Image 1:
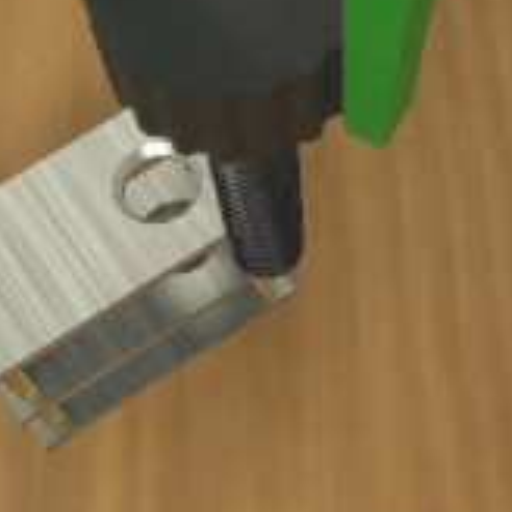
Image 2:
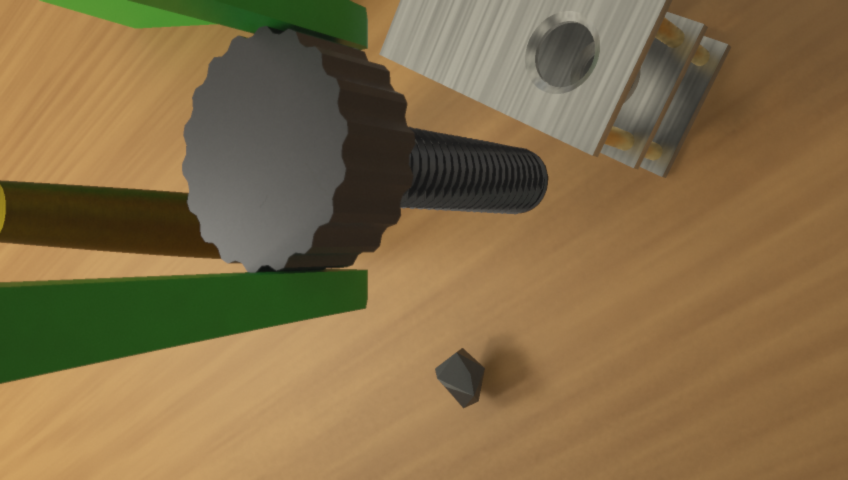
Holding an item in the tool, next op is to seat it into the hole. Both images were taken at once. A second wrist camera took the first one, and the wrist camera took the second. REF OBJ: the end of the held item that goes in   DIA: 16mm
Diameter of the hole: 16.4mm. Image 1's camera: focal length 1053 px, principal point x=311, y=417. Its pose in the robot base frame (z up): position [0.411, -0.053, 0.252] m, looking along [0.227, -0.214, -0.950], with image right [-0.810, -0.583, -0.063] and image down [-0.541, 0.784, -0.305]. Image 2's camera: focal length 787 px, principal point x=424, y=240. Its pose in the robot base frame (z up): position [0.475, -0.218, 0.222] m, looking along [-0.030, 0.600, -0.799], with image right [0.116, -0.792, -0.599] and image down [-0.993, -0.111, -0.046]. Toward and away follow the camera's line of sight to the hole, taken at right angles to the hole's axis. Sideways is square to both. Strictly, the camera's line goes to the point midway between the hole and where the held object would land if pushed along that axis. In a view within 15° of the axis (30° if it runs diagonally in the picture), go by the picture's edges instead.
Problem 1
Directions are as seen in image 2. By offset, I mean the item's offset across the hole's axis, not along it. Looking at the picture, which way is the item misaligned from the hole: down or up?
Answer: Down
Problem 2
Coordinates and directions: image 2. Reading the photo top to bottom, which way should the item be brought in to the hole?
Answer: Toward the top
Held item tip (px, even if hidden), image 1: x=267, y=245
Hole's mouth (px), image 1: x=157, y=183
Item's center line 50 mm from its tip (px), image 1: x=246, y=108
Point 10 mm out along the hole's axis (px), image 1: x=147, y=158
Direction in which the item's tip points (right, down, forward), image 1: [0.02, 0.28, 0.96]
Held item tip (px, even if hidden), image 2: x=520, y=181
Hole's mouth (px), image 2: x=561, y=52
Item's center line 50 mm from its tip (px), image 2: x=386, y=165
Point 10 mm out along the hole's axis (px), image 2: x=541, y=42
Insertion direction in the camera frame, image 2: [0.60, 0.05, 0.80]
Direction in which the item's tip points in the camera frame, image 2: [0.60, 0.00, 0.80]
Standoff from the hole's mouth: 9 mm
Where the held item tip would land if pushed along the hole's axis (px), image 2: x=538, y=185
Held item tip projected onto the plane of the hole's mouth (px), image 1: x=271, y=264
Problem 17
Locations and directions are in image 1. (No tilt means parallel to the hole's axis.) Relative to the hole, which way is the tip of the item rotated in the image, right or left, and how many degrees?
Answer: Left, 1.7 degrees
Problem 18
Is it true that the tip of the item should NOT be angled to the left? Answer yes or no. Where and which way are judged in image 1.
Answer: yes
